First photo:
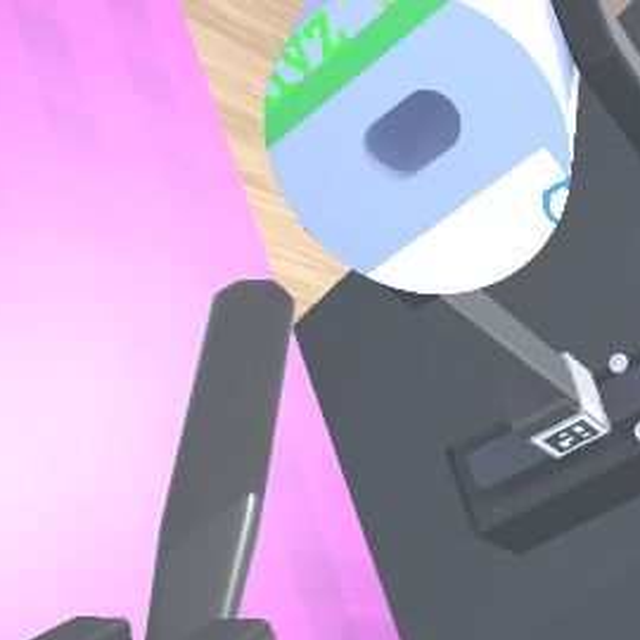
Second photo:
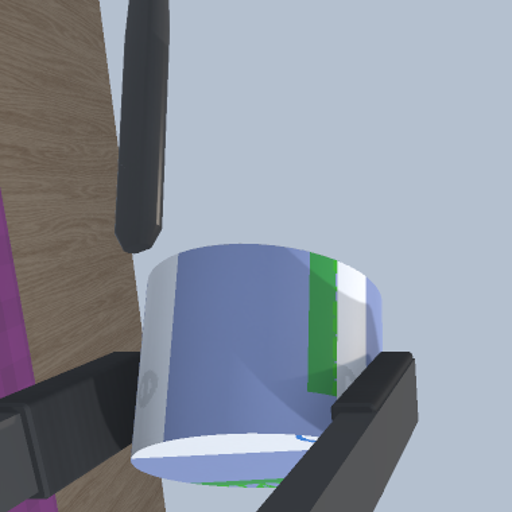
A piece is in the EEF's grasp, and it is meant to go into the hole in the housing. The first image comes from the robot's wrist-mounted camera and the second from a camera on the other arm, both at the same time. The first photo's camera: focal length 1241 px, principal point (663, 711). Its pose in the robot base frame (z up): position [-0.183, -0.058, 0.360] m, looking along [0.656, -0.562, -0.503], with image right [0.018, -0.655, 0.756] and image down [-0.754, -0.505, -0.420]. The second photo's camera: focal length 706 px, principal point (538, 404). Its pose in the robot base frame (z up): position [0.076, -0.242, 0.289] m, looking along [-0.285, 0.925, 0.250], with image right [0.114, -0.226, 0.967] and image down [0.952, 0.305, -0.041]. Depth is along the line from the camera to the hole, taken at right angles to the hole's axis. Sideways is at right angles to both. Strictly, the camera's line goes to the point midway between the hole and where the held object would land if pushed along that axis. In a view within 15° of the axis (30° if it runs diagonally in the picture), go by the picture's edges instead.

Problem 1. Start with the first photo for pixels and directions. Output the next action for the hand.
Tilt the piece's tail end 6 degrees to the left and 3 degrees toward the viewer, pivoting on its leading end. Roll it 35 degrees anticlockwise, as seen from its tail end. Shift the piece 13 mm to the right and 27 mm toward the viewer. Then guide it straight in.
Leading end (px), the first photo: (256, 288)
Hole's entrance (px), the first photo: (411, 136)
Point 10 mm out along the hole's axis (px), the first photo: (403, 165)
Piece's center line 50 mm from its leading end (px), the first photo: (212, 517)
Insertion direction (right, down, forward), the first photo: [-0.01, -0.74, 0.67]
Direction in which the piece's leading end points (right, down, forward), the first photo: [-0.08, -0.80, 0.60]
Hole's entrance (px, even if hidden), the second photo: (278, 304)
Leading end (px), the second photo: (137, 248)
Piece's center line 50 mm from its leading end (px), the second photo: (146, 43)
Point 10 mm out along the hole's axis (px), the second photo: (279, 263)
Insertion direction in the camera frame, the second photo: [0.08, 0.95, -0.29]
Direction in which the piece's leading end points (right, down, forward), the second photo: [0.06, 0.98, -0.18]
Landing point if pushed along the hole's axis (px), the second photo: (131, 307)
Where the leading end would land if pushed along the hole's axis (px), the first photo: (275, 244)
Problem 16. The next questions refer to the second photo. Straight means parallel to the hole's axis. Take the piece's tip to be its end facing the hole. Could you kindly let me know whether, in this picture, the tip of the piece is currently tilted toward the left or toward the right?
The tip is tilted toward the right.
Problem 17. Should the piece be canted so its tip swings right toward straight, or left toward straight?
Left
